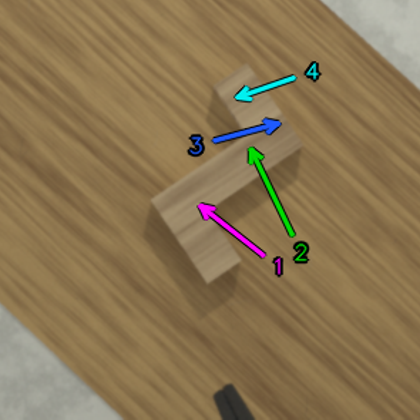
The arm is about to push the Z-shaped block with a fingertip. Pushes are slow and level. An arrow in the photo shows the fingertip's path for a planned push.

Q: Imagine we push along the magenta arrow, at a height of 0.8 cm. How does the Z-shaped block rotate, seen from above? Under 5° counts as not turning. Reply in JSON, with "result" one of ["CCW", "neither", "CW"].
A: {"result": "CW"}
